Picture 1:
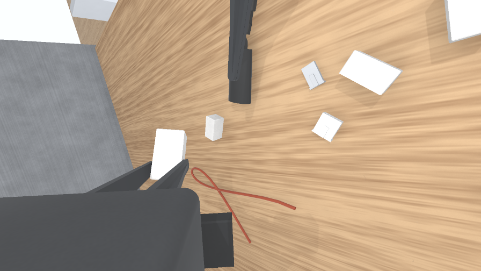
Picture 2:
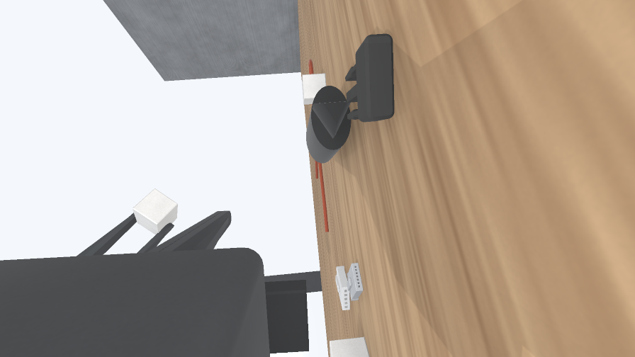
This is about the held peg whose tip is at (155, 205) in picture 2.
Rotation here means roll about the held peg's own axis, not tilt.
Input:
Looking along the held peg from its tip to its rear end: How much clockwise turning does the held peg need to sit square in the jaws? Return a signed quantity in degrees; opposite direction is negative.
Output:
8
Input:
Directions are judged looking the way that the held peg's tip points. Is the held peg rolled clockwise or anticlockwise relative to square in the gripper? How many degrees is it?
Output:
Clockwise, 8°
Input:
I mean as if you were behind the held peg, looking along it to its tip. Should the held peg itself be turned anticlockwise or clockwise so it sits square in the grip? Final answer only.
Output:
Anticlockwise
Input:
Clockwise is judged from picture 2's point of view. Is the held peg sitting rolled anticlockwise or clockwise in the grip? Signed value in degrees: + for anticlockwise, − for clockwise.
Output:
8
